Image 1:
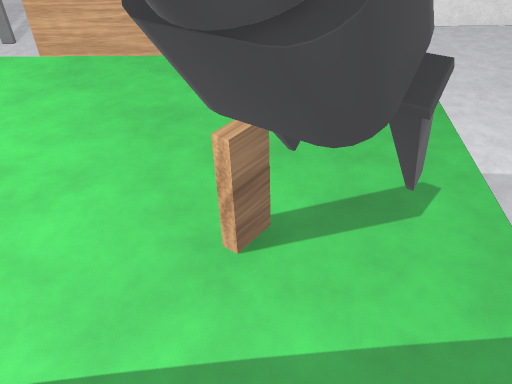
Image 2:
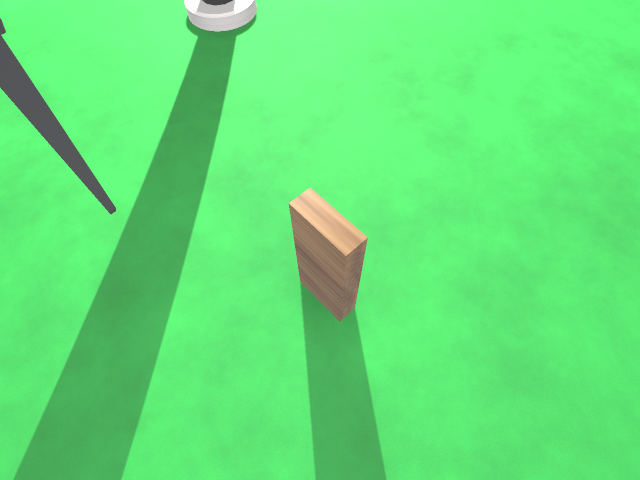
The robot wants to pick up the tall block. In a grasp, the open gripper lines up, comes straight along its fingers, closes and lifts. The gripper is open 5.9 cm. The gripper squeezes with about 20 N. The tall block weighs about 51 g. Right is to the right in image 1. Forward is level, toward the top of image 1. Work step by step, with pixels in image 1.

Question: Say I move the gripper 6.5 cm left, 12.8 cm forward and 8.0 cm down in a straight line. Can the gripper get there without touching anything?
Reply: Path of the gripper's tip: (351, 160) to (236, 161)
Height above the table: 14.7 cm to 6.7 cm
After 9.2 cm, a finger hits the tall block at (228, 140).
Answer: No
